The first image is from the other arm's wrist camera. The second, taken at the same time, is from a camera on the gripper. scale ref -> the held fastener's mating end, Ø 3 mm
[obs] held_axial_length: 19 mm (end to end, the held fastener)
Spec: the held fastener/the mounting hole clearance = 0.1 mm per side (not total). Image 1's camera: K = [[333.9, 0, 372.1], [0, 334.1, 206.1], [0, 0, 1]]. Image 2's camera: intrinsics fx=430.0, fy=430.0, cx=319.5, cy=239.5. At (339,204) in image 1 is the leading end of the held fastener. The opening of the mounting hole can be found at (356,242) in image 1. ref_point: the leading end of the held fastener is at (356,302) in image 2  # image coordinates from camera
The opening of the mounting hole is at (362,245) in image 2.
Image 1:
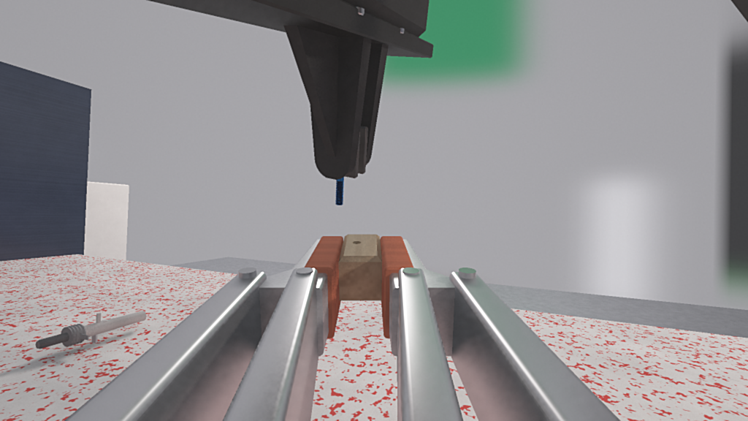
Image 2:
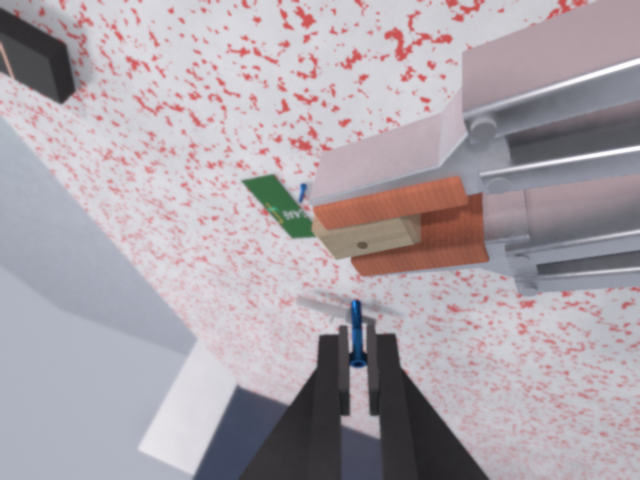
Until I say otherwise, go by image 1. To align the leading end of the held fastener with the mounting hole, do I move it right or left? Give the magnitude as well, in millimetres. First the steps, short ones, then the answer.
Tip at (339,204), mounting hole at (356,242)
Gap along the axis ≈ 14.0 mm
Pushed straight in, it lands at (339,239)
Its miss has a component of 16.7 px left
Scale that way ≈ 2.61 px/mm
Offset = 16.7 / 2.61 = 6.4 mm
Final answer: 6.4 mm right

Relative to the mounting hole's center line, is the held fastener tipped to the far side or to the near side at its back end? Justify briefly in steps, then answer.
If it were straight, the held fastener would be seen about 77° from end-on
It's seen about 69° from end-on
Its back end leans 77 - 69 = 8° to the near side, so its tip points to the far side
Final answer: Near side

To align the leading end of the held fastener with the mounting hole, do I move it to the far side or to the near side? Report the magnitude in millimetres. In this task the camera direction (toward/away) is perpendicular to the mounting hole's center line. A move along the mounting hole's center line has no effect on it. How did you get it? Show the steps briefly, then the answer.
Image 1: tip at (339,204), mounting hole at (356,242)
Image 2: tip at (356,302), mounting hole at (362,245)
Let g be the gap along the axis, d the offset away from image 1's camera, and s the offset to the right in image 1
s ≈ -6.4 mm
In image 1 it looks 14.6 mm out along the axis: 0.94 g + 0.33 d + 0.01 s = 14.6
In image 2 it looks -0.5 mm across the axis (right is positive): -0.86 d - 0.51 s = -0.5
Solving: g = 14.1 mm, d = 4.4 mm
Final answer: 4.4 mm to the near side

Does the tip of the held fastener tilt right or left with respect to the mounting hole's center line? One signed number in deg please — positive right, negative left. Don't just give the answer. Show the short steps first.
Tip at (339,204)
10 mm back along its center line: (340,179)
If it were straight, that would be at (338,178)
The difference has a component of 1.4 px right
At about 2.7 px/mm, that's 1.4 / 2.7 = 0.5 mm
Its back end leans asin(0.5 / 10) = 3° that way, so its tip points left
Final answer: -3
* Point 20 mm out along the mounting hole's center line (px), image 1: (356,190)
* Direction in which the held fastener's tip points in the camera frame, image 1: [-0.07, 0.93, 0.36]
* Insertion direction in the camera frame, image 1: [0.00, 0.97, 0.23]
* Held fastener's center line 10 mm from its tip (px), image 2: (357,333)
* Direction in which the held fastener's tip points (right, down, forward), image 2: [0.03, -0.70, 0.71]
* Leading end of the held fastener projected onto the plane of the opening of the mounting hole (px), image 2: (359,261)

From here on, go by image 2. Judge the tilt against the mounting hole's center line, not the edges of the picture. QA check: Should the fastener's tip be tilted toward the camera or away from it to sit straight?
The tip should be tilted 7° toward the camera.

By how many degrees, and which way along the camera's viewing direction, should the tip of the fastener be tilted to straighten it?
7° toward the camera
